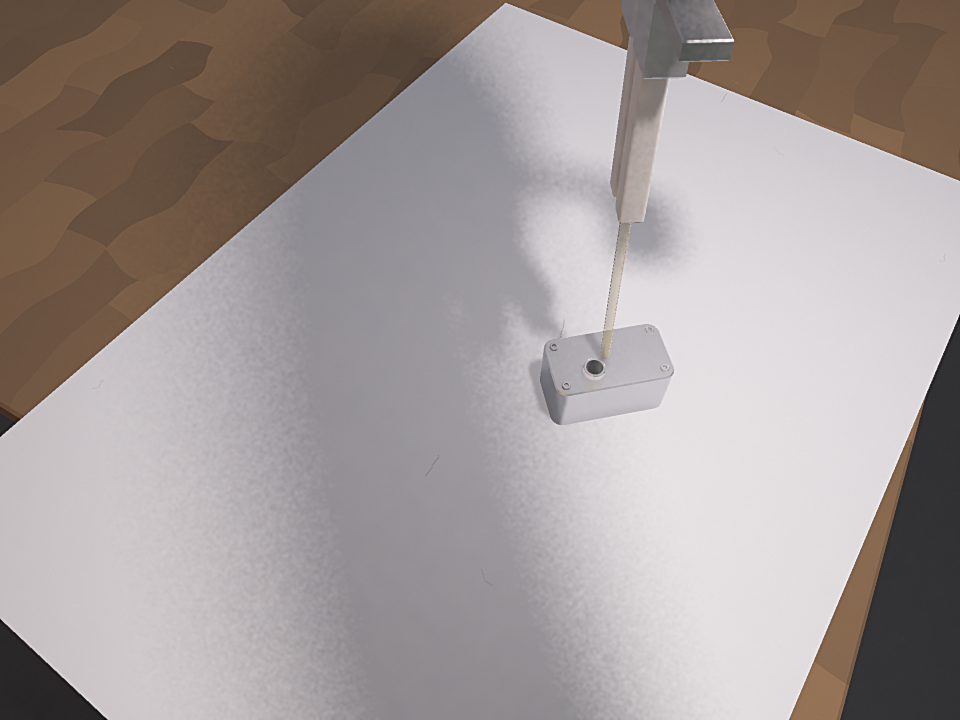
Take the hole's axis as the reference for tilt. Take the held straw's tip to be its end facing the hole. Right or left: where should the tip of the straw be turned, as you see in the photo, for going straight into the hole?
left
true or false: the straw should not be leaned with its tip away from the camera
false
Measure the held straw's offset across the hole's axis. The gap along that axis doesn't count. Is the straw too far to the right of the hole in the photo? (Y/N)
Y
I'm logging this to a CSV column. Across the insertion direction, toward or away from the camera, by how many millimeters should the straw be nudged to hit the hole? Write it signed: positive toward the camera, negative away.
9.1
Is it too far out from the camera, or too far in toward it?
Too far out from the camera, 9.1 mm.
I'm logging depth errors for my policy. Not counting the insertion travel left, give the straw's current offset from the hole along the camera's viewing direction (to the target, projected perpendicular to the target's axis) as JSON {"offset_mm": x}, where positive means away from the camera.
{"offset_mm": 9.1}
